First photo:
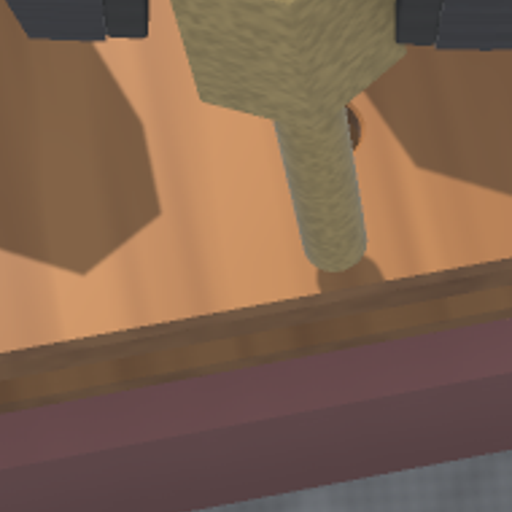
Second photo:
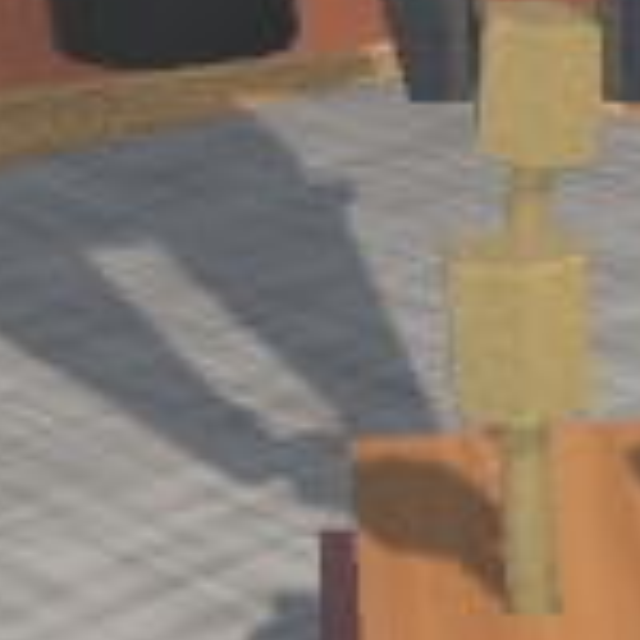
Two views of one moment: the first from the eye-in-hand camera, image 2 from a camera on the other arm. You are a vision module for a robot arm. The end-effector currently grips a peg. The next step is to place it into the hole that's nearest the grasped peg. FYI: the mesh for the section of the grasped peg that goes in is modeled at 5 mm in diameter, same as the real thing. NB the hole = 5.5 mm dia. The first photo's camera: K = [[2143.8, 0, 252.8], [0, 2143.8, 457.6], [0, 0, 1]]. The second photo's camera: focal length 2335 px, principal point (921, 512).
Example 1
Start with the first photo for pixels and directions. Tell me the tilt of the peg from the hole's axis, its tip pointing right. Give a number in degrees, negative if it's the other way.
7

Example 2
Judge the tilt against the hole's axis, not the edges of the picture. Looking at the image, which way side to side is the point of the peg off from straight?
Right

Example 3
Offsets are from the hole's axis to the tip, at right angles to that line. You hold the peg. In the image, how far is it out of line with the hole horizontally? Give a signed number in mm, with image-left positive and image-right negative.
-1.5 mm

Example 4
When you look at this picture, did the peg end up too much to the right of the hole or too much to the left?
right

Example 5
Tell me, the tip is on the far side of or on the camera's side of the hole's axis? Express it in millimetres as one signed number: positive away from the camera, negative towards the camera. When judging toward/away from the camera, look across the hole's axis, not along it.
-10.9

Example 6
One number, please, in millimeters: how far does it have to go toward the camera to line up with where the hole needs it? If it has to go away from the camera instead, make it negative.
-10.9 mm
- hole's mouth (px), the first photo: (327, 129)
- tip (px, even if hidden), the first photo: (335, 244)
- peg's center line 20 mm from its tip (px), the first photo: (311, 127)
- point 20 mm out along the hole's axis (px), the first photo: (337, 2)
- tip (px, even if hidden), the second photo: (511, 422)
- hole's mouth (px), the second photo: (505, 474)
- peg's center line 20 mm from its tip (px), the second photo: (523, 265)
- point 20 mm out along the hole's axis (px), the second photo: (496, 312)
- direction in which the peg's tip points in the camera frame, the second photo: [-0.14, 0.90, 0.41]
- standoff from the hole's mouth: 2.1 mm
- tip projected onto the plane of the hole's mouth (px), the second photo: (512, 437)
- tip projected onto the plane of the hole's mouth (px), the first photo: (334, 254)

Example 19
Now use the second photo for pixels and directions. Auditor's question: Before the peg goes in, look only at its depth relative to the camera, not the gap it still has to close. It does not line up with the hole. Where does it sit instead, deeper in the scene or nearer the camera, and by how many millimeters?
Deeper in the scene, 10.9 mm

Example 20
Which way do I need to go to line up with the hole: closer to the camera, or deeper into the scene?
Closer to the camera.
